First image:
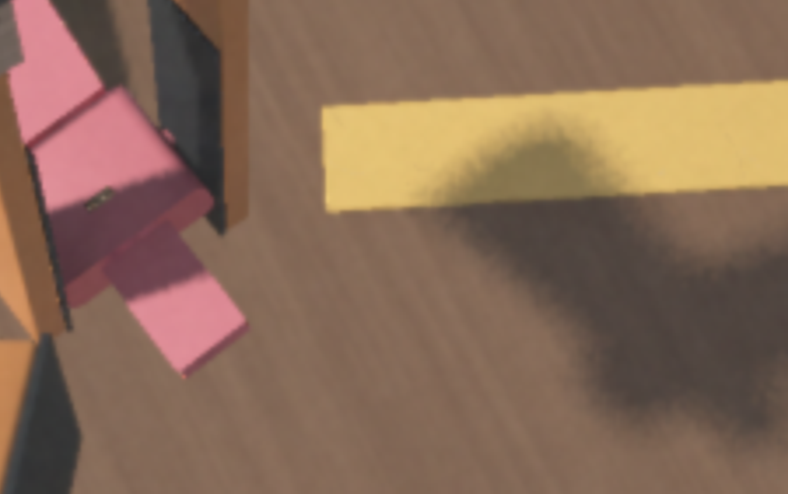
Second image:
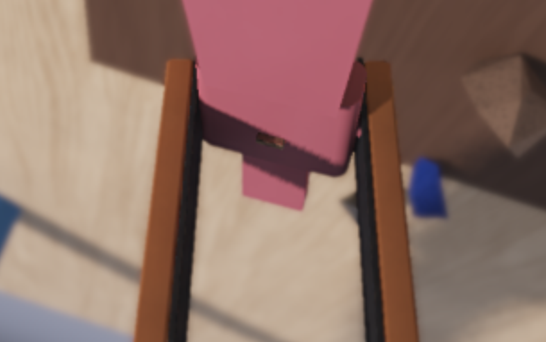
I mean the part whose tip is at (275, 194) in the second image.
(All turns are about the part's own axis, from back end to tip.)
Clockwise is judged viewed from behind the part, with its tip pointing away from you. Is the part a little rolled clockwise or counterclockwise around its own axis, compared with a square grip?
clockwise
